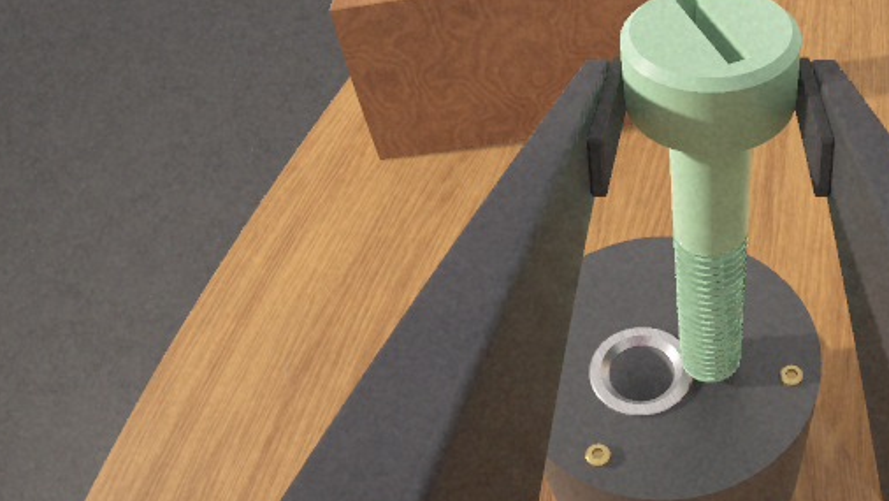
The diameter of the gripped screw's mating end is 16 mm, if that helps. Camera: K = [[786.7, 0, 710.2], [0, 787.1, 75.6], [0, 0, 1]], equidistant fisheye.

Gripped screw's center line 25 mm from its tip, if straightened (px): (710, 302)
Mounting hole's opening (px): (641, 368)

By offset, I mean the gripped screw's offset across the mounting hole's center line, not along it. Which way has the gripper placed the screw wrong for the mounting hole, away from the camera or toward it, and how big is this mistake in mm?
Away from the camera, 1.2 mm.
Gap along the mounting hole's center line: 1.7 mm
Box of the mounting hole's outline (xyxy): [608, 341, 674, 397]
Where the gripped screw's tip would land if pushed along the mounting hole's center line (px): (710, 360)

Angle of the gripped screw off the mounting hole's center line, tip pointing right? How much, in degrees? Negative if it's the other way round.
0
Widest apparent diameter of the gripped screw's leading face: 56 px
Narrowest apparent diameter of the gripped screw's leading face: 47 px
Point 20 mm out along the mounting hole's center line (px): (635, 327)
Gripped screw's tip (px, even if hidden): (710, 357)
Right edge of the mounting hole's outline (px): (674, 367)
